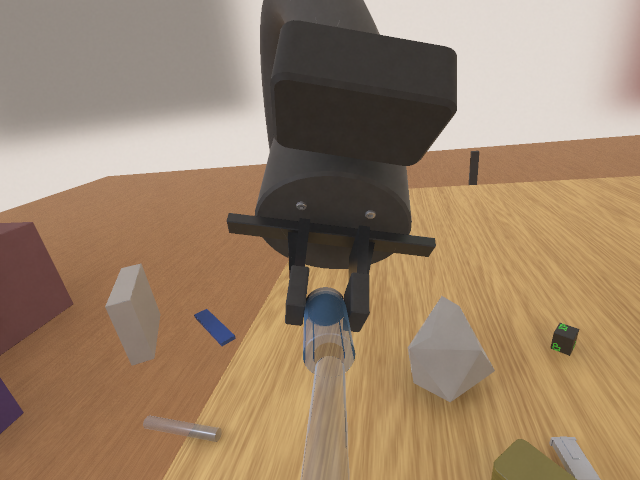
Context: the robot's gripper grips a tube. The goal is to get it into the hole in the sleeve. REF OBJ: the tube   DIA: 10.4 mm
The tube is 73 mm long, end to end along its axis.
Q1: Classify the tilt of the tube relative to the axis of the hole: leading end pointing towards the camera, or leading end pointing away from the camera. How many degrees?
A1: 11° away
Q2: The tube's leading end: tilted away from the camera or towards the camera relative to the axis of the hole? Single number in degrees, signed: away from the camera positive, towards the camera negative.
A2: 11
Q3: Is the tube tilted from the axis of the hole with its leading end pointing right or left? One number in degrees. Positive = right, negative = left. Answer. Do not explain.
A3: 4
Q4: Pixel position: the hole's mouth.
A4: (329, 356)
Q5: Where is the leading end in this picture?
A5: (330, 368)
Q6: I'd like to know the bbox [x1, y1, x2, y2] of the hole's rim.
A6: [313, 342, 345, 369]
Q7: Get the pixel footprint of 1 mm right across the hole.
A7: 2.7
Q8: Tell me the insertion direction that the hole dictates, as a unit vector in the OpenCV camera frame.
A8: [-0.03, -0.30, 0.95]
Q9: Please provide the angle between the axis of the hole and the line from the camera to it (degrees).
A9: 37
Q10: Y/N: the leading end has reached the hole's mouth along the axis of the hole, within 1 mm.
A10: no
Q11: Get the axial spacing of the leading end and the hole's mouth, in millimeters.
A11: 6.2
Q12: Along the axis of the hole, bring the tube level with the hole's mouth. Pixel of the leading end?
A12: (329, 357)
